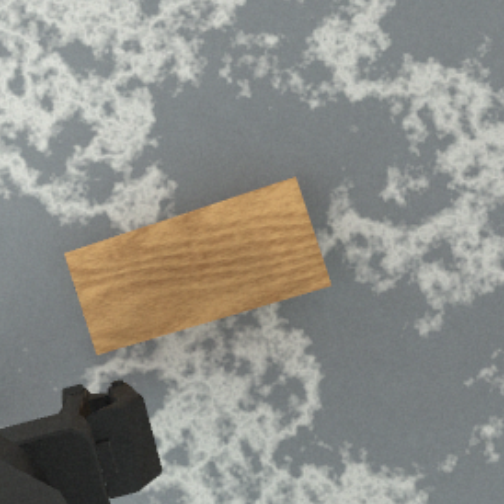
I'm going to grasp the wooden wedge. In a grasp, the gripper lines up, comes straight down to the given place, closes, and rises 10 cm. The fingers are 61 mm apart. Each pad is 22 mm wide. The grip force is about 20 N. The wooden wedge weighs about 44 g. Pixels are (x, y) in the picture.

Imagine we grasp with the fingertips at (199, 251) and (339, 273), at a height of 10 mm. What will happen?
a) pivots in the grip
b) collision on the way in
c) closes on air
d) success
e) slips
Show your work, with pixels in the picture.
Way in: a finger hits the wooden wedge at (205, 224).
Answer: b
